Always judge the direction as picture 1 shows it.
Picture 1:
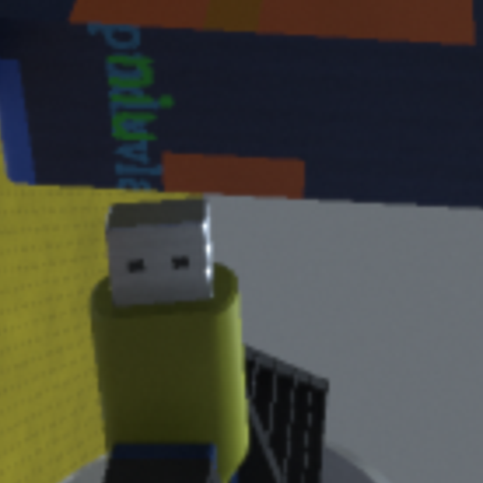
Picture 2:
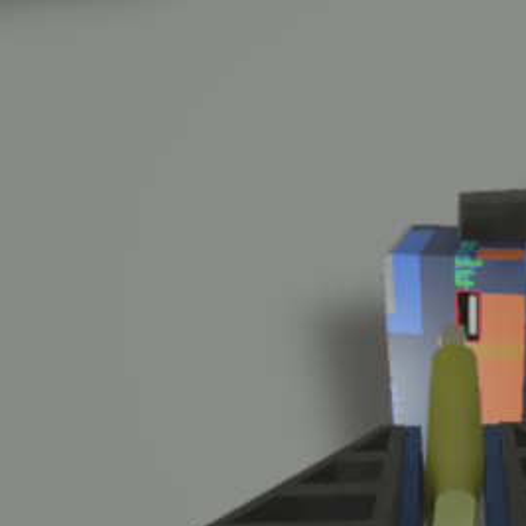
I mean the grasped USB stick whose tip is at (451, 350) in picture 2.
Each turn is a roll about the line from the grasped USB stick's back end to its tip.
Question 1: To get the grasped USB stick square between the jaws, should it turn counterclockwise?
no
